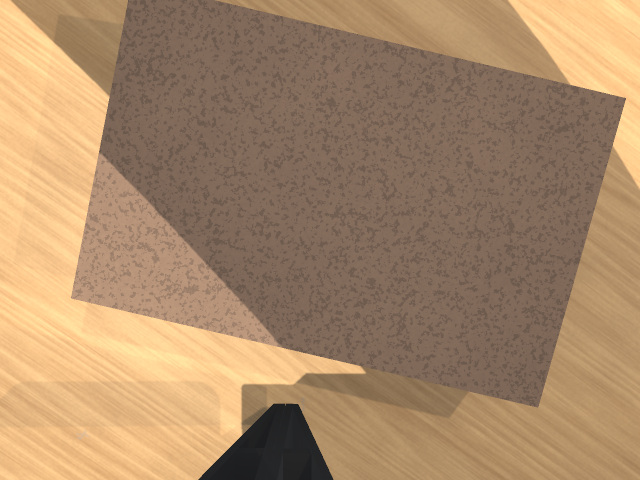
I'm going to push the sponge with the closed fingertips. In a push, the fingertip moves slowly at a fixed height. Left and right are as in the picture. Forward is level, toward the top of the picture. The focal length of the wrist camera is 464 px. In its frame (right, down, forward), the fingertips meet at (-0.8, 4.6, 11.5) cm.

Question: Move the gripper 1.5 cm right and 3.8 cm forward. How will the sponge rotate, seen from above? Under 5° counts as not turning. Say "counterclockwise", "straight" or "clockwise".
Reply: counterclockwise
